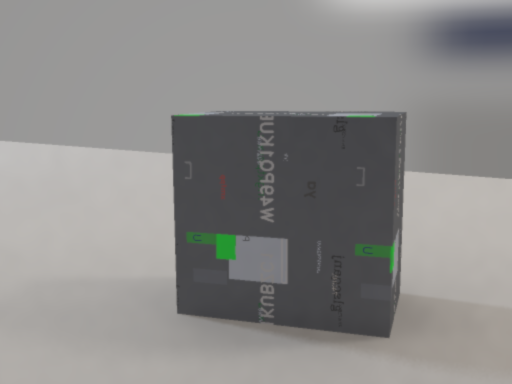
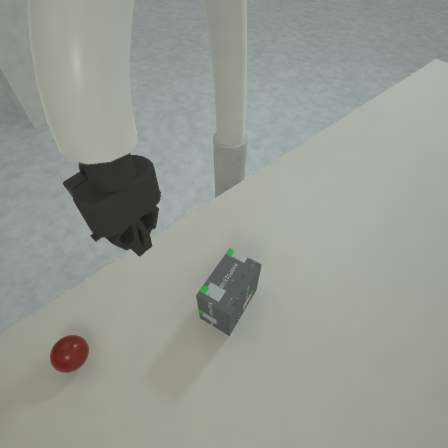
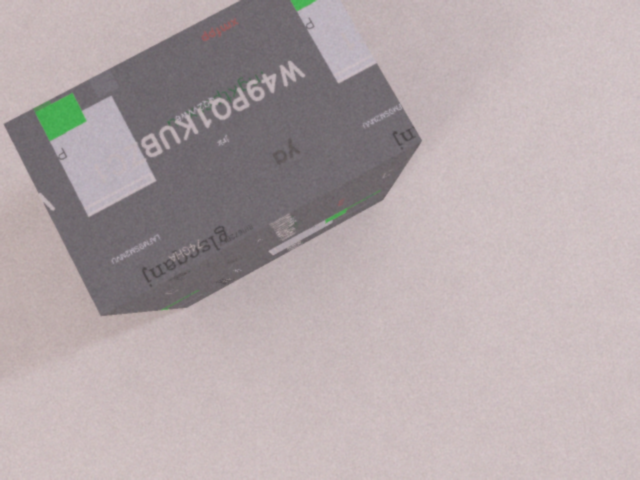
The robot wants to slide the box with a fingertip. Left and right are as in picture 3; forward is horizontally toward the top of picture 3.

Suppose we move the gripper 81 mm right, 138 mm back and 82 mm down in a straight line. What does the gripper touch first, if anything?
The box
